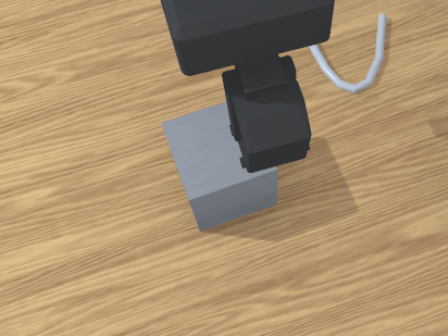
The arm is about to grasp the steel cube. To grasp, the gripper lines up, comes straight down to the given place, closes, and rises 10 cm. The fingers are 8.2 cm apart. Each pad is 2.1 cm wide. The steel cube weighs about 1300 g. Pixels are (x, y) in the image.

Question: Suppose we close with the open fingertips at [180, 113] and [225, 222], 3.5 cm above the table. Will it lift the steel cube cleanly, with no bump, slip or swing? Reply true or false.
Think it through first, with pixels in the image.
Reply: Way in: clear.
The fingers overlap it by 2.0 cm from their tips.
Width at the pads: 5.5 cm
Once gripped, the pads press on it head-on.
Weight: about 1300 g
Center of mass: [221, 165], 1.2 cm horizontally from the middle of where it's gripped
The pads can hold that.
Answer: true
